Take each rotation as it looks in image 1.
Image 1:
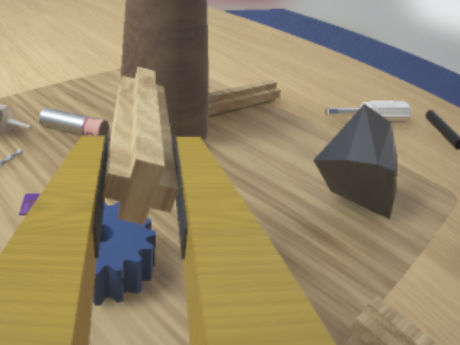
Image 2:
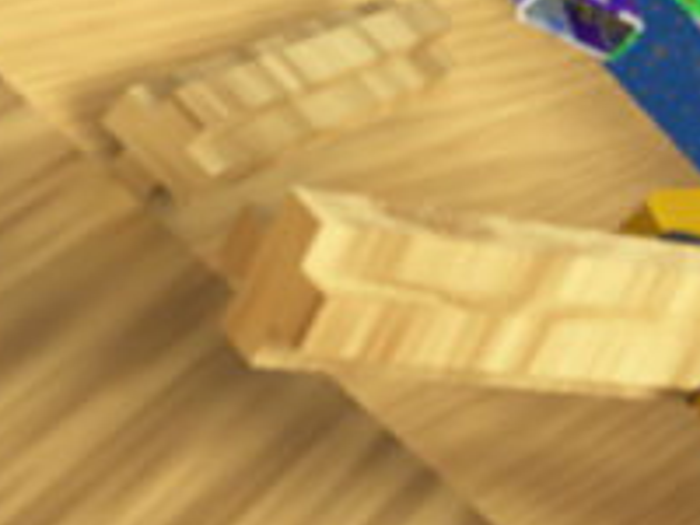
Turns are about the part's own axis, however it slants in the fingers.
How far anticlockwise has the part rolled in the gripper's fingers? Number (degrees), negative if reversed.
-14.8
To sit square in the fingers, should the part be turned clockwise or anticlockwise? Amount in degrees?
Anticlockwise, 14.8°
